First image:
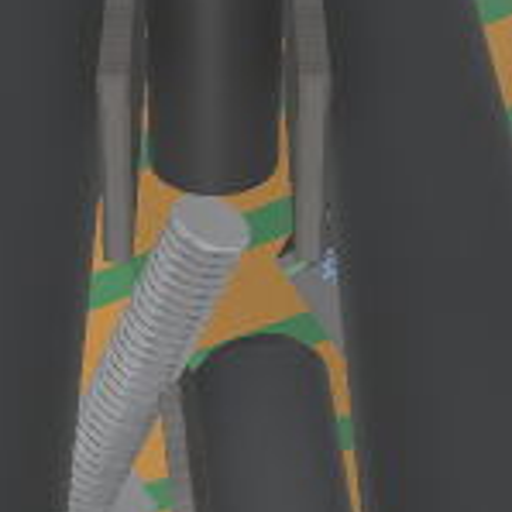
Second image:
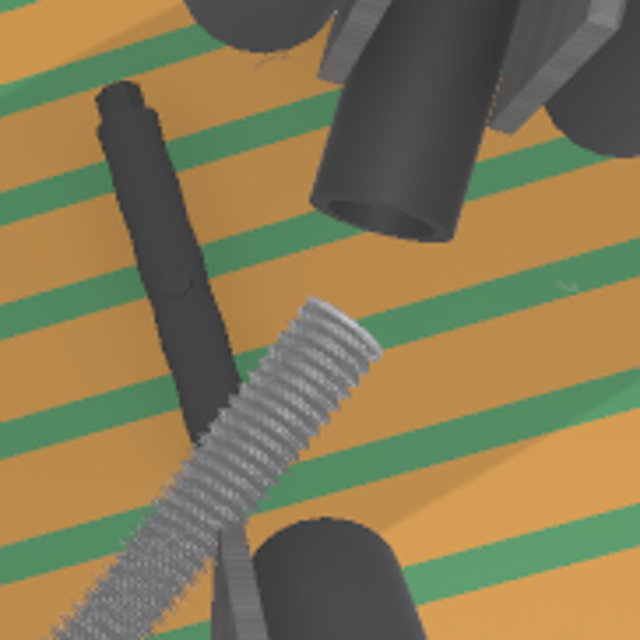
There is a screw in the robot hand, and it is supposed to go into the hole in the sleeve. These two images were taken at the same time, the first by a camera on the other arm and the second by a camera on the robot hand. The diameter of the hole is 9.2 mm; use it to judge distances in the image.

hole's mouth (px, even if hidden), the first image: (214, 155)
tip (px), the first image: (212, 220)
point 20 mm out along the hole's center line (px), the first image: (214, 323)
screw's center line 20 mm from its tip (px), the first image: (138, 369)
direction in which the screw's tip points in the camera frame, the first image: [0.37, -0.82, -0.44]
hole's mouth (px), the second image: (380, 219)
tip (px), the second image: (346, 324)
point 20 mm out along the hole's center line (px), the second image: (311, 455)
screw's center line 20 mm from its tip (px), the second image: (195, 517)
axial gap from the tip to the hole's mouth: 8.8 mm
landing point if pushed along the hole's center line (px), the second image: (376, 222)
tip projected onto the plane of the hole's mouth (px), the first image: (212, 144)

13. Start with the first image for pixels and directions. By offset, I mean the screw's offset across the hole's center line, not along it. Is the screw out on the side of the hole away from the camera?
Yes

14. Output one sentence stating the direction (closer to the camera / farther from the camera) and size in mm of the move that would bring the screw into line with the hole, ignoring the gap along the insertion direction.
Move it 1.7 mm closer to the camera.

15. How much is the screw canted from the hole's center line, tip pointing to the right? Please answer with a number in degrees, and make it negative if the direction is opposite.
+22

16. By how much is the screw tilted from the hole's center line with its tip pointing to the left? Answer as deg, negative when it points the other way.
-22

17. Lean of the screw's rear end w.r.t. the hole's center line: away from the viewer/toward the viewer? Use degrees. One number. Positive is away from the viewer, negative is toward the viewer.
0

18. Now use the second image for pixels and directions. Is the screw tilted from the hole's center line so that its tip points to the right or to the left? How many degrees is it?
21 deg right

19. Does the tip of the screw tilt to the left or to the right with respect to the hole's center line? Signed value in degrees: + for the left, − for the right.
-21
